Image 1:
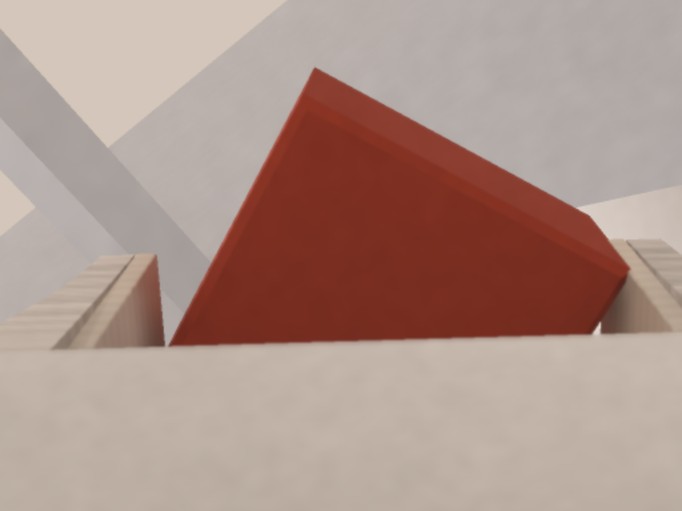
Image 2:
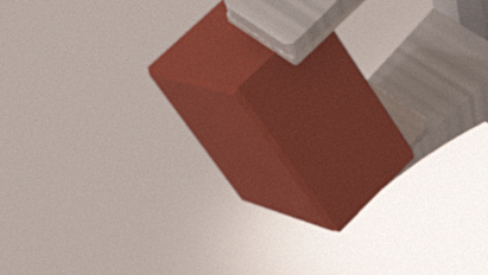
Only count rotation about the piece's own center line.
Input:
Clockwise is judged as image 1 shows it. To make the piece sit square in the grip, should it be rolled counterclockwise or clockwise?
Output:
Counterclockwise
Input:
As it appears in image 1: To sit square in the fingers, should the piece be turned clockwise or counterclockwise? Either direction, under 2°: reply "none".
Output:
Counterclockwise
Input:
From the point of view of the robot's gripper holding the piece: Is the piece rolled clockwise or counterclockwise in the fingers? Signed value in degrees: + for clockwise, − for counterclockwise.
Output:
30
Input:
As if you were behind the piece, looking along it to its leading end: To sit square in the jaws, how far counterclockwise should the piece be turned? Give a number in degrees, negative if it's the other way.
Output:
30
